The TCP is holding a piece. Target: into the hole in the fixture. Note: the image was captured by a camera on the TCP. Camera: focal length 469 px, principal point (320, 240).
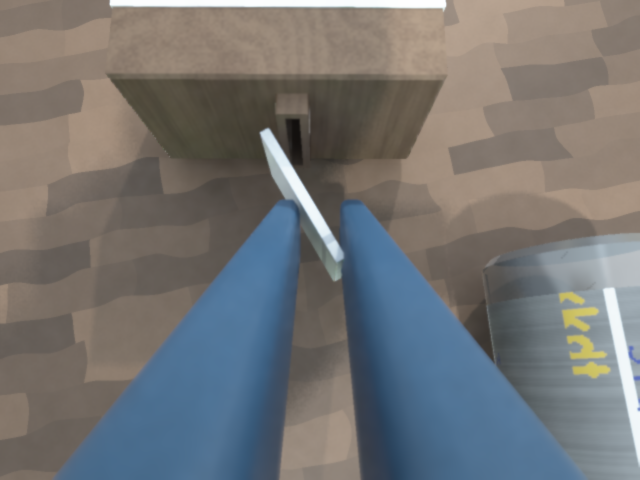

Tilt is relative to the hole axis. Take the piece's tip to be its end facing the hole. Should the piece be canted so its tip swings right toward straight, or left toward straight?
Right

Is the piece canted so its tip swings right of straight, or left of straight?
Left

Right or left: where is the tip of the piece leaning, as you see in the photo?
left

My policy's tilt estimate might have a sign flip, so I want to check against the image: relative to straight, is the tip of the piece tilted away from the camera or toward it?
The tip is tilted away from the camera.

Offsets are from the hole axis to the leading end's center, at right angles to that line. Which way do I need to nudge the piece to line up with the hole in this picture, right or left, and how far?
Right, 5.7 mm

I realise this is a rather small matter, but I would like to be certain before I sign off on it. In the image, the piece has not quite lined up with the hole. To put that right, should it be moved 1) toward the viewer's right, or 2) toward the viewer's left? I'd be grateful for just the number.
1

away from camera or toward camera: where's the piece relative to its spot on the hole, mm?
away from camera, 3.9 mm

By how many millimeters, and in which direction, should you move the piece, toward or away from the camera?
3.9 mm toward the camera

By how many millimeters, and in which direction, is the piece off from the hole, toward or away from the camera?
3.9 mm away from the camera
